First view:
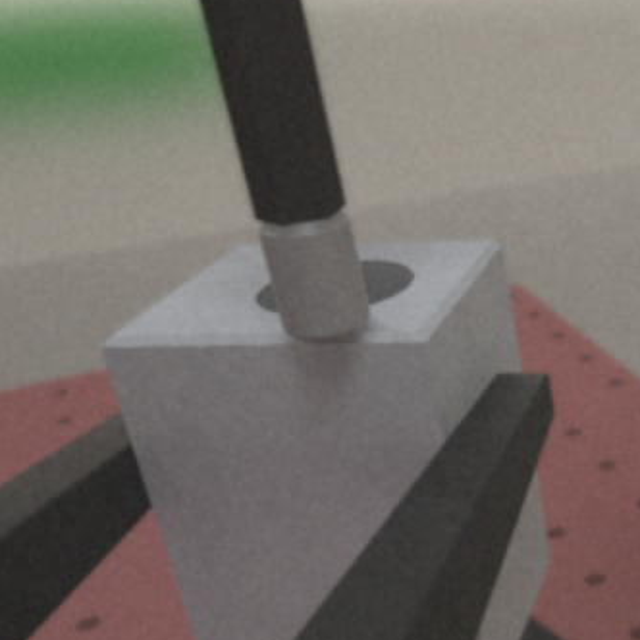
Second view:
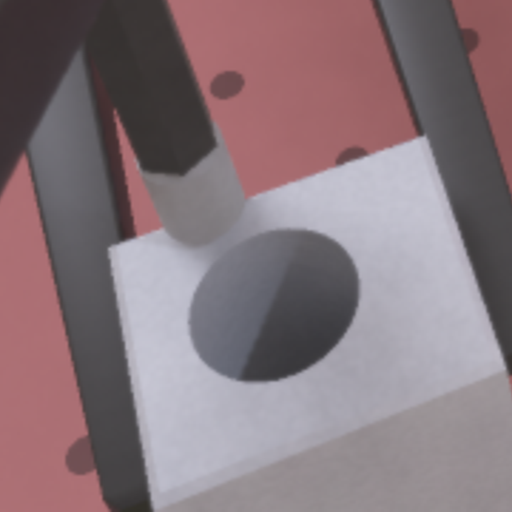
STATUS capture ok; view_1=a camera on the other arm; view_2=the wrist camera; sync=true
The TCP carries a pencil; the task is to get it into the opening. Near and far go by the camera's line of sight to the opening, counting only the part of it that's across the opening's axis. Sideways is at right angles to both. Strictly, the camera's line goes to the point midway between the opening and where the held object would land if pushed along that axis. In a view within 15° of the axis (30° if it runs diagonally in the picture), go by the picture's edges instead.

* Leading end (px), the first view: [329, 330]
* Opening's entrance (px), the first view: [336, 286]
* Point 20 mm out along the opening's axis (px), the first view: [294, 91]
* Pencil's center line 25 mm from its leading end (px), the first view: [265, 60]
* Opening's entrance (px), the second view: [274, 302]
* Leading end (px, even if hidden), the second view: [205, 213]
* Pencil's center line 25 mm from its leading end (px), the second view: [139, 50]
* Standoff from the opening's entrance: 0.2 mm
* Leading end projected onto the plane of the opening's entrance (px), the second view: [206, 214]
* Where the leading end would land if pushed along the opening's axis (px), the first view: [330, 332]
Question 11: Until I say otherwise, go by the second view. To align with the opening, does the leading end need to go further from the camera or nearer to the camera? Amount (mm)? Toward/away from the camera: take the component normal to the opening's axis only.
Nearer, 12.2 mm
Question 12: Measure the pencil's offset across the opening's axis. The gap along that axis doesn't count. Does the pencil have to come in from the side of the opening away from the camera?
Yes
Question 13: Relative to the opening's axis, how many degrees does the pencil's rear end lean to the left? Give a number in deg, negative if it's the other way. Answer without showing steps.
0
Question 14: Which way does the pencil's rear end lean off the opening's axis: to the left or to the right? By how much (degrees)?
0°
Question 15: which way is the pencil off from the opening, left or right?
left
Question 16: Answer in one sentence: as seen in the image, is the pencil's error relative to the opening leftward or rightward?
Its error is leftward.
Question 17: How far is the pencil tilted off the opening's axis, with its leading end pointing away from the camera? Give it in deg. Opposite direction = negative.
0
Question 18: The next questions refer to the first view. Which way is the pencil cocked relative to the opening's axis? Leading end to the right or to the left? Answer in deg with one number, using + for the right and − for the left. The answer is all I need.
1
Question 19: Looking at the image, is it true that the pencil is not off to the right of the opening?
Yes
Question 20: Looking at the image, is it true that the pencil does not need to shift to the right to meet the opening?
No
